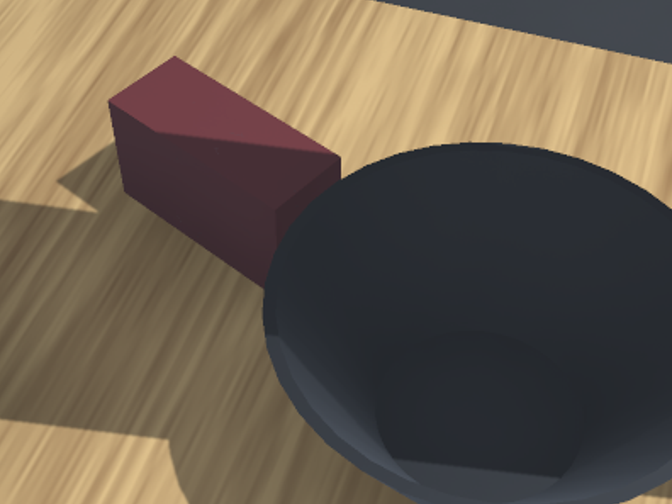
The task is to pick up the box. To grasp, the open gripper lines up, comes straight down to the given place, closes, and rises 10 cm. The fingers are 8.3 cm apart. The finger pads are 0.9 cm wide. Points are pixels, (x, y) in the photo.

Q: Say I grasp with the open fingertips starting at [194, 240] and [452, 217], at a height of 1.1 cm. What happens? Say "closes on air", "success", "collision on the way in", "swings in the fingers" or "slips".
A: slips
